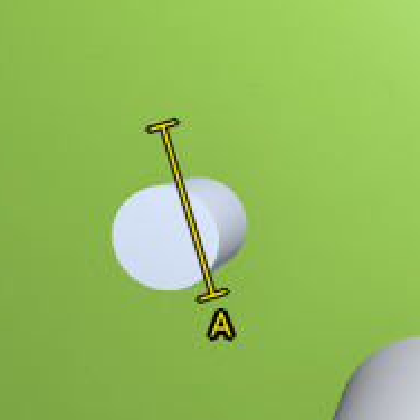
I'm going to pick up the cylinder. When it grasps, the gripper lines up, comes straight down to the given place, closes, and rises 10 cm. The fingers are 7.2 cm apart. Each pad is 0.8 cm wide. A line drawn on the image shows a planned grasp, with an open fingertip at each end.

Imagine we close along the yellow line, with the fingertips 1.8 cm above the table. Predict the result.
It's held firmly, and lifts cleanly.
